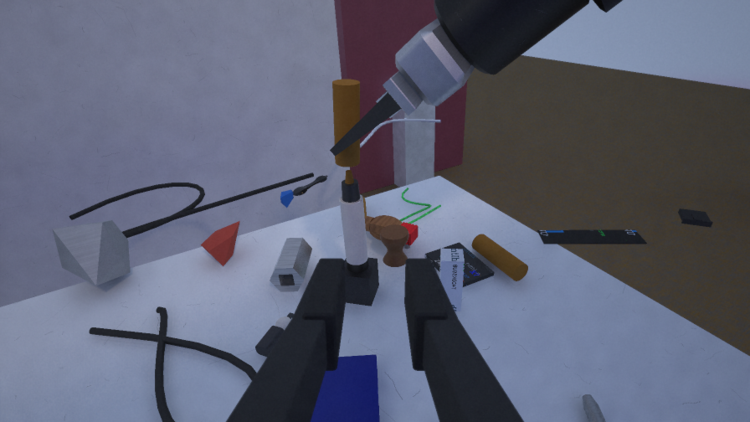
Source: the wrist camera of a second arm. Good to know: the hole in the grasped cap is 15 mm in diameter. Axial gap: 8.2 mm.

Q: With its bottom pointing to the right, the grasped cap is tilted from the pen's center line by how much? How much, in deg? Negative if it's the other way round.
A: -4

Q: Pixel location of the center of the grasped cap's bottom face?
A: (347, 162)

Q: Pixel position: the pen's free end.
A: (348, 171)

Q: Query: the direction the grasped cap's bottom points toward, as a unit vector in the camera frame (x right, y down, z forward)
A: [-0.02, 0.86, 0.51]

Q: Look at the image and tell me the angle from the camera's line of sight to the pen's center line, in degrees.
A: 66

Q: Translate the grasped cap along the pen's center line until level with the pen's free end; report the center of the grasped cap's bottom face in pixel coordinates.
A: (348, 172)

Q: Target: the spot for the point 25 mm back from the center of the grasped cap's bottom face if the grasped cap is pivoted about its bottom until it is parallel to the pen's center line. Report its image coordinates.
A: (344, 129)
